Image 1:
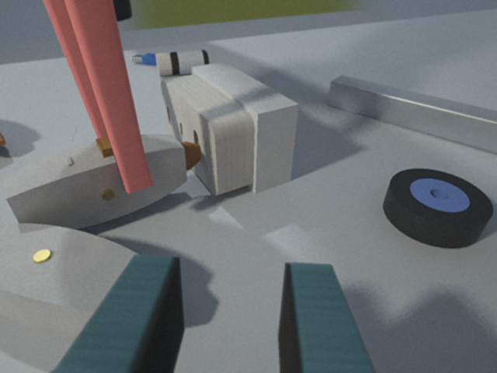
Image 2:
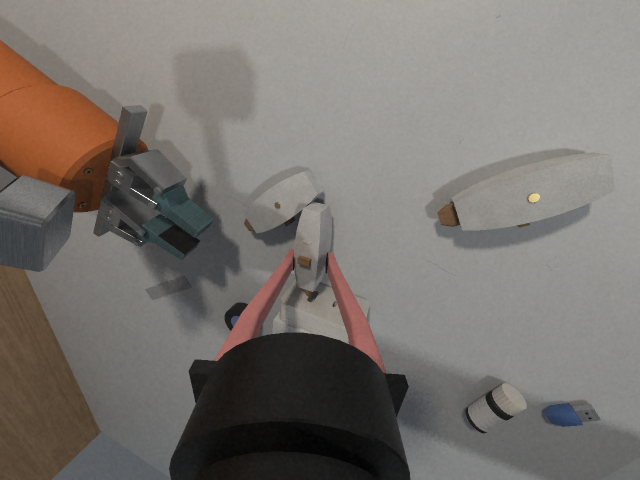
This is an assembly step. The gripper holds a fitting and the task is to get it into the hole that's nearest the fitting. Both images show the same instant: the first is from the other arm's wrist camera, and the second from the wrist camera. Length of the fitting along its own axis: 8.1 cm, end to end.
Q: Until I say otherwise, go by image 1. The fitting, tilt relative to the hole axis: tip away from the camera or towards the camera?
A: away
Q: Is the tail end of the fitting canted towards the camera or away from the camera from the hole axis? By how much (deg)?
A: 3 deg towards
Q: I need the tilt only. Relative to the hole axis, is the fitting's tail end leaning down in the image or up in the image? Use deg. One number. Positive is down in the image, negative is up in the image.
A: 1
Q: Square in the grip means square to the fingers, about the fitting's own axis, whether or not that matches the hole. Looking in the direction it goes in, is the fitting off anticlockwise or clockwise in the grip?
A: clockwise
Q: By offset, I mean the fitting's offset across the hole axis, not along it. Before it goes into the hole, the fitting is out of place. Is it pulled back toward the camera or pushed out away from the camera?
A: Pulled back
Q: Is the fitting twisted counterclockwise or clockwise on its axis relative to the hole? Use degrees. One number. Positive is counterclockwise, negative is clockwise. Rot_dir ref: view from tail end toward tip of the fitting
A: -3
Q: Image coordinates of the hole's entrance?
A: (196, 145)
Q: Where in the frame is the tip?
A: (199, 152)
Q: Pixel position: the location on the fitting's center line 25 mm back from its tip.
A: (151, 166)
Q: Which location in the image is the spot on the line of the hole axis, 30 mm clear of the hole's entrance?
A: (137, 161)
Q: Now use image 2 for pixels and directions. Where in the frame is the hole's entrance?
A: (313, 295)
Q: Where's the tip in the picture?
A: (309, 293)
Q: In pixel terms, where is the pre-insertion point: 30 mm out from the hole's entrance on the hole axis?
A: (317, 267)
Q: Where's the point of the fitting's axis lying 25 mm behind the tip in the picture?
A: (311, 269)
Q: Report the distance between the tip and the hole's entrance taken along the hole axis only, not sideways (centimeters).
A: 0.0
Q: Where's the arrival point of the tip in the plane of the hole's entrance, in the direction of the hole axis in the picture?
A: (309, 293)
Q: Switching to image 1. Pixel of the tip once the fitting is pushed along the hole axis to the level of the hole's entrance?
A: (199, 152)
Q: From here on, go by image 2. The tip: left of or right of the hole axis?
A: left
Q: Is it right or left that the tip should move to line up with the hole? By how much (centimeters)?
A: 0.4 cm right
